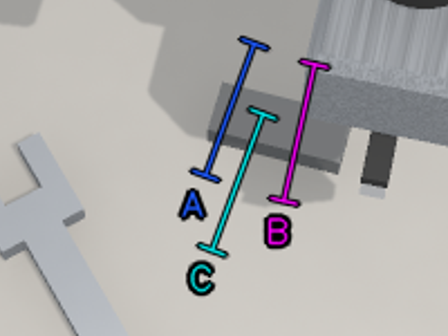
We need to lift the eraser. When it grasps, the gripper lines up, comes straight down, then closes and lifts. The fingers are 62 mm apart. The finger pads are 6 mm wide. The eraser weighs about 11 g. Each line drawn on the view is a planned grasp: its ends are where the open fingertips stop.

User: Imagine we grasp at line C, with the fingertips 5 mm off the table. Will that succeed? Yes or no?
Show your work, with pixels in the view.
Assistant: Open fingertips: [212, 250] and [262, 114]
Way in: a finger hits the eraser at [259, 101].
Answer: No
